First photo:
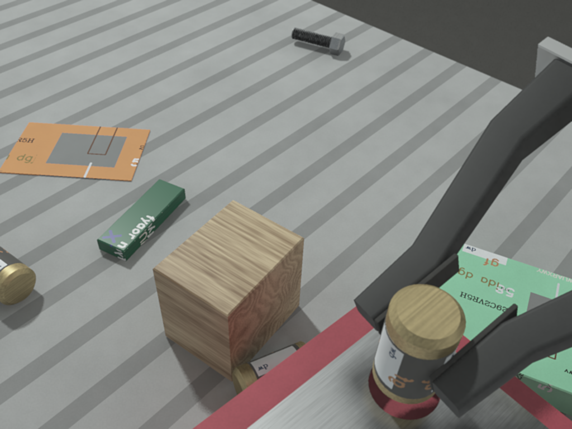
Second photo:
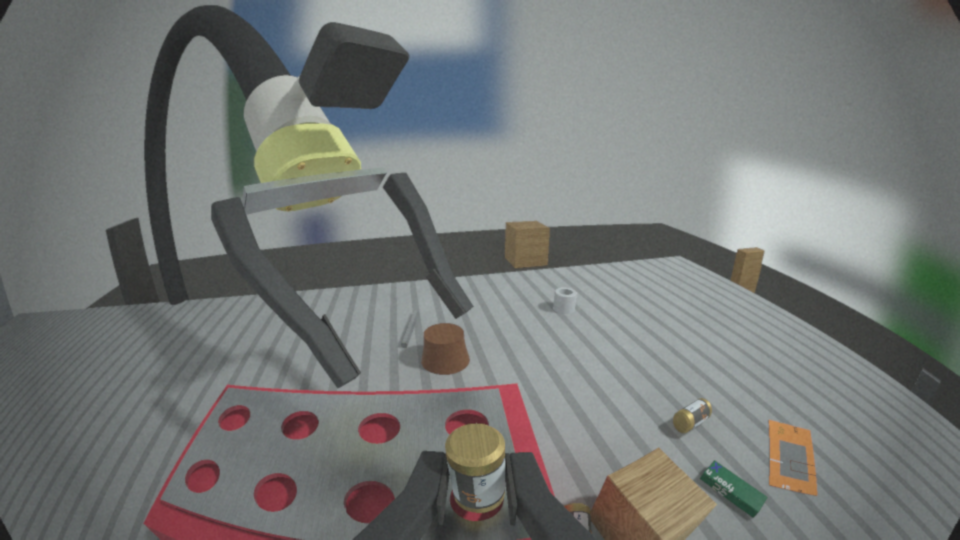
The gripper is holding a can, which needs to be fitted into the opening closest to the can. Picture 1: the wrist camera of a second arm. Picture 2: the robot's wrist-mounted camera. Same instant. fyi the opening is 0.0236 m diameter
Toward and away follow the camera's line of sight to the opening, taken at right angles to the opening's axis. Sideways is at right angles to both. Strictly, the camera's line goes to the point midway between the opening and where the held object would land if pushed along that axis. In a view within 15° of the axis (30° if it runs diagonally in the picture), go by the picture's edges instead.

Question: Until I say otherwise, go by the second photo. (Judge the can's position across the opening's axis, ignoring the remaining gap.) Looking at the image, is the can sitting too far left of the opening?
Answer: No

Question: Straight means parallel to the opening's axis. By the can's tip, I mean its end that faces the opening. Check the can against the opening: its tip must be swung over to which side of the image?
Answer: Left

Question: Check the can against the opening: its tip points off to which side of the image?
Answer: Right

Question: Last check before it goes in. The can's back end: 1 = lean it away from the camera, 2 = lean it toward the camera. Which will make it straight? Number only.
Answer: 2
